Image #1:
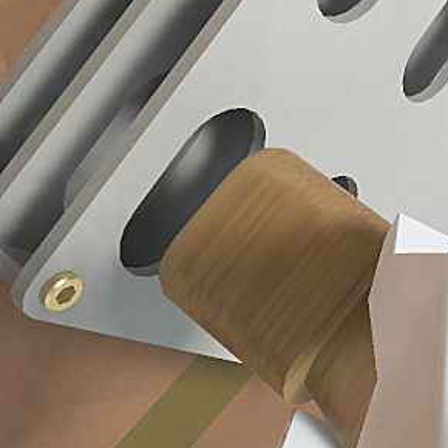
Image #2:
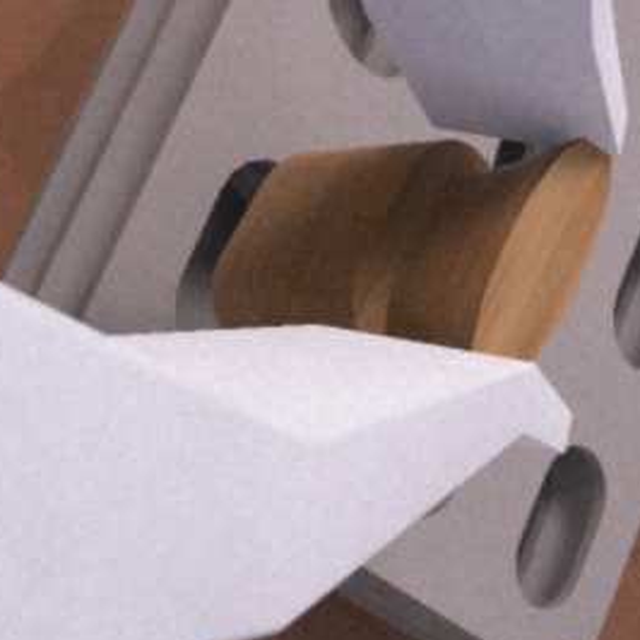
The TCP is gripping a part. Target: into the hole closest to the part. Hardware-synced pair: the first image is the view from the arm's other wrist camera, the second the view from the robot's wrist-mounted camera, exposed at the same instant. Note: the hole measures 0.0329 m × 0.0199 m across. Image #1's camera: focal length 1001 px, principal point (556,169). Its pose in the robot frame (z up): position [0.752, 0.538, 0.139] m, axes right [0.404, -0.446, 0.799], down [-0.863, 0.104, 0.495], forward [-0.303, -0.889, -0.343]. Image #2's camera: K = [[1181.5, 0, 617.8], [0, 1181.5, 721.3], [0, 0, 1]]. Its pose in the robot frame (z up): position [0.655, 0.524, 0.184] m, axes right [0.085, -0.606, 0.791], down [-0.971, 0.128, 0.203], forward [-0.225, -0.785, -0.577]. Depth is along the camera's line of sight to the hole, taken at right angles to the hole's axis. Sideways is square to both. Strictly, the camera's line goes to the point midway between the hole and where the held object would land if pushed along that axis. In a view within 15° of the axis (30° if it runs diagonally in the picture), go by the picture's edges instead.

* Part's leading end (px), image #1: (228,220)
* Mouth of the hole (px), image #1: (196,192)
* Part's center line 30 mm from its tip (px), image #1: (363,328)
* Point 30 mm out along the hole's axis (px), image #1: (326,290)
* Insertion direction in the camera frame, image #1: [-0.80, -0.49, 0.34]
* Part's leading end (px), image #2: (286,261)
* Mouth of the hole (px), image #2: (257,278)
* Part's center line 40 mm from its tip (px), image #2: (505,262)
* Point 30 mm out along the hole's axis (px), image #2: (404,274)
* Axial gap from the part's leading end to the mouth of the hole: 10.4 mm
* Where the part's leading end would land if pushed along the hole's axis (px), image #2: (238,263)
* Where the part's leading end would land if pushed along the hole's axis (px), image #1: (183,187)

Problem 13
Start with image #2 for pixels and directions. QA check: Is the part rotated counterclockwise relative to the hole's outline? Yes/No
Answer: No

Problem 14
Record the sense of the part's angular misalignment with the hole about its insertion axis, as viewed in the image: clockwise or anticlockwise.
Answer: clockwise

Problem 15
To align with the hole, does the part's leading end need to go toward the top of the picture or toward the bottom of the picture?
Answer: Down

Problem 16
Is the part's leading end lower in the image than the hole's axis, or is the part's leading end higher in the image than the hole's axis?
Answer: Higher

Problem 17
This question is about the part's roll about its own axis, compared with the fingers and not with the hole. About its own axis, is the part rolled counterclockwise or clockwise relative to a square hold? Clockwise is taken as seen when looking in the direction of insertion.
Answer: Clockwise

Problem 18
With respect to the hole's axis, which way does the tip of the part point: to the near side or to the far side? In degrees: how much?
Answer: Far side, 1 degree
